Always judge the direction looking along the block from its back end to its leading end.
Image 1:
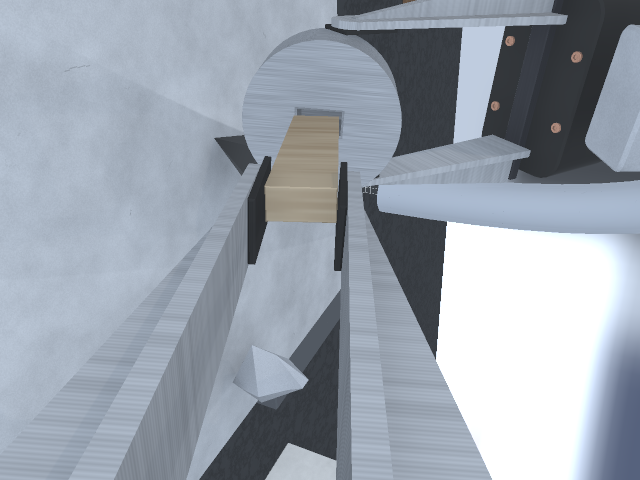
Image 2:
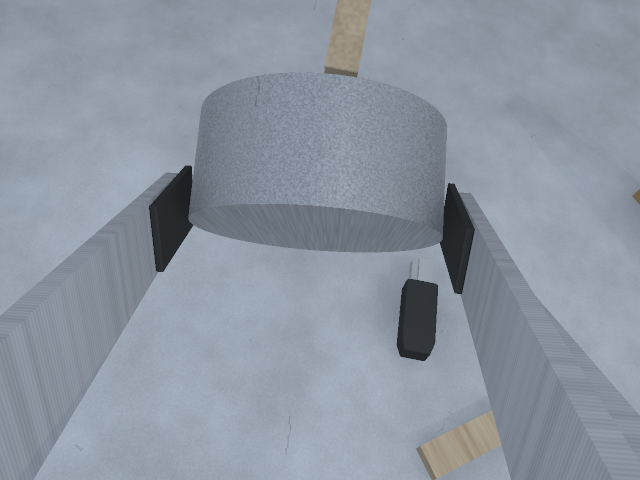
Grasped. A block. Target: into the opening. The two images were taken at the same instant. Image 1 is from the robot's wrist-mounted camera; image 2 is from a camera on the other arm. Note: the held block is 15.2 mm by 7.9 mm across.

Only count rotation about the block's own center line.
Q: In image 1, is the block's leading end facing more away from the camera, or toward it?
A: away

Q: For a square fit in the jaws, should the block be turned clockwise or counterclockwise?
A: clockwise

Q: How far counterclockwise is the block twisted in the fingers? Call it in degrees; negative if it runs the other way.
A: +3
